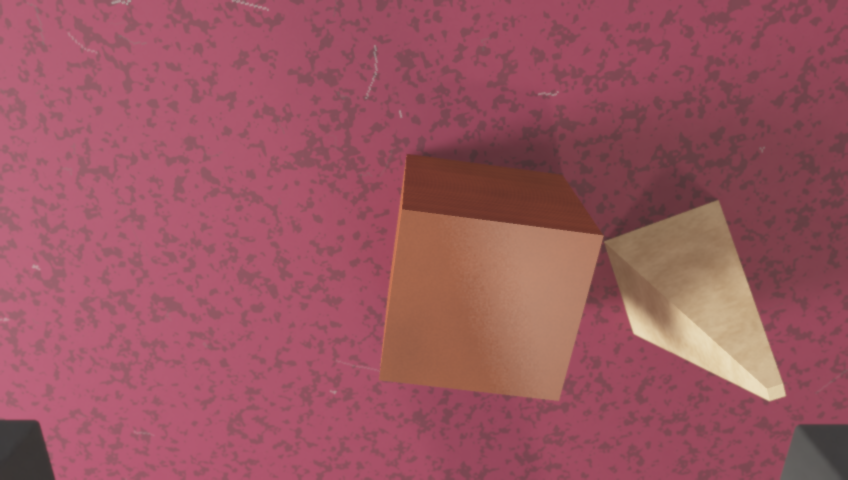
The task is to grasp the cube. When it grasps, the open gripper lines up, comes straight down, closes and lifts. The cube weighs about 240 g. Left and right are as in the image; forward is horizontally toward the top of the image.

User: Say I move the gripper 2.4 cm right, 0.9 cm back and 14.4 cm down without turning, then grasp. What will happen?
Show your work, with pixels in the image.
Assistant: Open fingertips: [346, 195] and [633, 197]
Their height above the table: 3.9 cm
Way in: clear.
The fingers overlap it by 2.5 cm from their tips.
Width at the pads: 6.5 cm
Once gripped, the pads press on it head-on.
Weight: about 240 g
Center of mass: [477, 269], 3.0 cm horizontally from the middle of where it's gripped
The pads can hold that.
Answer: It's held firmly, and lifts cleanly.

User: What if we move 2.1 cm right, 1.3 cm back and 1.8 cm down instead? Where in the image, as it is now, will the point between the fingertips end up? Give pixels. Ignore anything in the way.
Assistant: [542, 458]

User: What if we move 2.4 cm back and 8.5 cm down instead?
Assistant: [420, 318]

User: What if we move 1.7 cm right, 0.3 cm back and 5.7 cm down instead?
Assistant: [496, 302]

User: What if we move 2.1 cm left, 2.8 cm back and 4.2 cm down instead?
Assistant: [324, 435]

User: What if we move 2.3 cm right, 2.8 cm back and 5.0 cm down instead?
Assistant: [518, 414]

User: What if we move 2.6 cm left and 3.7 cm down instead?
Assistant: [283, 337]
